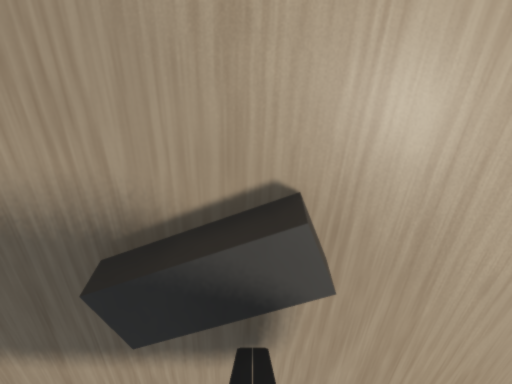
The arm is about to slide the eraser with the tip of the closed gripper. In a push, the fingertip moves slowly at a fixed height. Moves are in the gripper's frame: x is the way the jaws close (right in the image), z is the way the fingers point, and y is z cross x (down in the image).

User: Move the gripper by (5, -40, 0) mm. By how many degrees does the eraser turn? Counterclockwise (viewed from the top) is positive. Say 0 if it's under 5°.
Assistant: 24

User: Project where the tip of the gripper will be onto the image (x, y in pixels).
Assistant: (271, 266)
